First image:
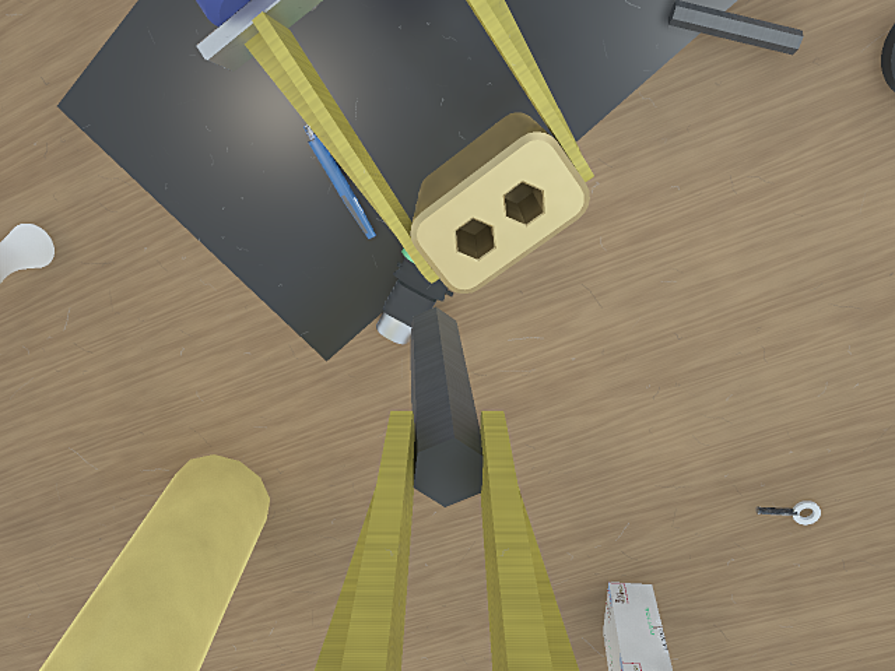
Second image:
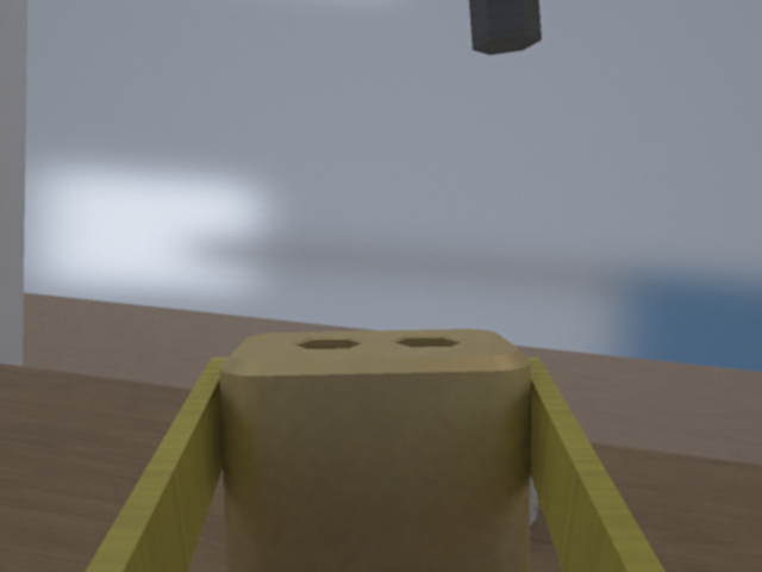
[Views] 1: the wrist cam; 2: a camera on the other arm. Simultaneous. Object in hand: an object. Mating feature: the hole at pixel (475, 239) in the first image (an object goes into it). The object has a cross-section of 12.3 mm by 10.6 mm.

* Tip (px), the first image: (433, 330)
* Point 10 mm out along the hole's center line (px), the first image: (476, 248)
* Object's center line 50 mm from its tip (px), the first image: (444, 424)
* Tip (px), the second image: (506, 45)
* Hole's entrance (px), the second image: (427, 340)
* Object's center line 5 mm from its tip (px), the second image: (504, 16)
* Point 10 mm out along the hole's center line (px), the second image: (427, 287)
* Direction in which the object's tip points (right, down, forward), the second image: [0.09, 0.99, 0.08]
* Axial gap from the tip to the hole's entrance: 53.4 mm
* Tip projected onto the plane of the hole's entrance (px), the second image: (505, 338)
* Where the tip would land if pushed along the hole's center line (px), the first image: (437, 267)

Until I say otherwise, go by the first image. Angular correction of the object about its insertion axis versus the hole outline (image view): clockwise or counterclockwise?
counterclockwise

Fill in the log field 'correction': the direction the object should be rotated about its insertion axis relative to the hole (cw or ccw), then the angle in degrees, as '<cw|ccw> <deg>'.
ccw 14

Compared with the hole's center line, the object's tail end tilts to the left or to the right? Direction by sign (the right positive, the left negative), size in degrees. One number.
4

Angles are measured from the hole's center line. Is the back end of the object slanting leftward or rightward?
It slants rightward.

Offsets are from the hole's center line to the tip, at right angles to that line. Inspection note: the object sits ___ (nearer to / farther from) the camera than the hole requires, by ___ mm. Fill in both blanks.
Farther from, 8.6 mm

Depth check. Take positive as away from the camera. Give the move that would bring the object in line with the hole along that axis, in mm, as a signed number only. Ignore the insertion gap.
-8.6

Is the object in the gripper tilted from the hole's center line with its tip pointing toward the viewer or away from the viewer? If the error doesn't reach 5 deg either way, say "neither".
neither

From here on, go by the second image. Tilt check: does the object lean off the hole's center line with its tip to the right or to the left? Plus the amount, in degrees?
Right, 4 deg
